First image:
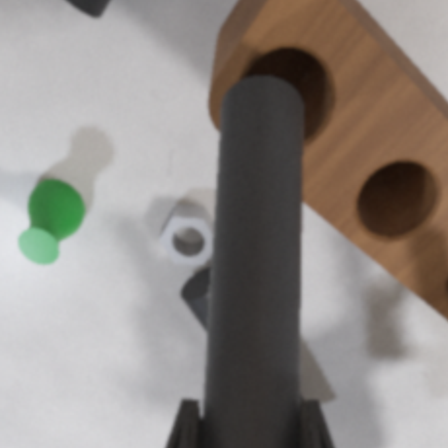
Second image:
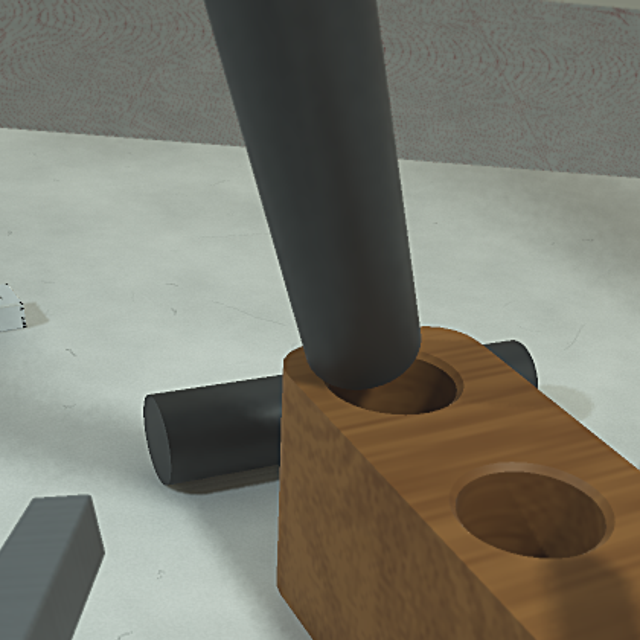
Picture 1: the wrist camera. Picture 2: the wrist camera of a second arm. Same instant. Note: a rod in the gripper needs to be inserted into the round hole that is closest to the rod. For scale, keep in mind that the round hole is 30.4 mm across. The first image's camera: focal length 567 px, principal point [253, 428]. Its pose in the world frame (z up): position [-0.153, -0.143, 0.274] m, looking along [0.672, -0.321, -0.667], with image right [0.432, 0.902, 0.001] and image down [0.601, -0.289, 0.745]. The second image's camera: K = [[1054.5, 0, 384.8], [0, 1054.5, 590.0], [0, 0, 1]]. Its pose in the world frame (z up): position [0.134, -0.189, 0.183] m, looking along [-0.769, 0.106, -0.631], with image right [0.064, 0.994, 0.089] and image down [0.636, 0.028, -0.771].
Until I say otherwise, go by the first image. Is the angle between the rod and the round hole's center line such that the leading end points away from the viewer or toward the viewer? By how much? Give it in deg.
26° toward
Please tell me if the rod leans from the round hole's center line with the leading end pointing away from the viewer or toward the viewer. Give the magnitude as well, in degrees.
26° toward
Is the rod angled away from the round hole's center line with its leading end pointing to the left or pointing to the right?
Right
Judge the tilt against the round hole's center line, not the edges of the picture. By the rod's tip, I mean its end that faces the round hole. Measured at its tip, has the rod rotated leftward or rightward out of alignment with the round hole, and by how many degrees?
Rightward, 5°
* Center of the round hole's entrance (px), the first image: [286, 100]
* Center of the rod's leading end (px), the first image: [262, 111]
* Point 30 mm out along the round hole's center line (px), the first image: [290, 136]
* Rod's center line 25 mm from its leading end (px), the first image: [259, 176]
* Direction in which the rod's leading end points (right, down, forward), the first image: [0.03, -0.96, 0.26]
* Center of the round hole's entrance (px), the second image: [393, 378]
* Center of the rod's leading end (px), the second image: [362, 342]
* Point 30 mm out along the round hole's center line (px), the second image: [406, 253]
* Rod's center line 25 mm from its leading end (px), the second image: [346, 263]
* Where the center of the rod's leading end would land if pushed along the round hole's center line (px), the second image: [360, 371]
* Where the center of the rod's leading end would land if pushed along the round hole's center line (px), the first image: [261, 103]
